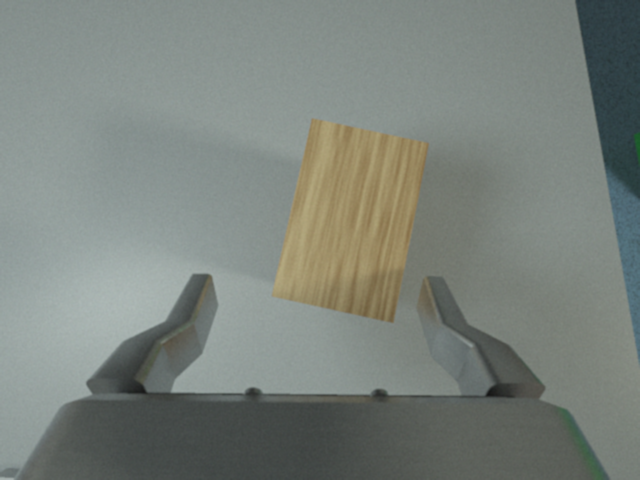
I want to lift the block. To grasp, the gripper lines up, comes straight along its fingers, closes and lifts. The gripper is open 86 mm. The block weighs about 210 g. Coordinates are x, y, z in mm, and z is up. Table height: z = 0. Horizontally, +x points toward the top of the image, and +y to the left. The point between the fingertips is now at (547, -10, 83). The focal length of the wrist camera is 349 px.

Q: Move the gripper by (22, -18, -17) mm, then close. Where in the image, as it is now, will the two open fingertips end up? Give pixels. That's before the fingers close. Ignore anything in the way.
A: (265, 241) and (445, 243)

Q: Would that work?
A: Yes.
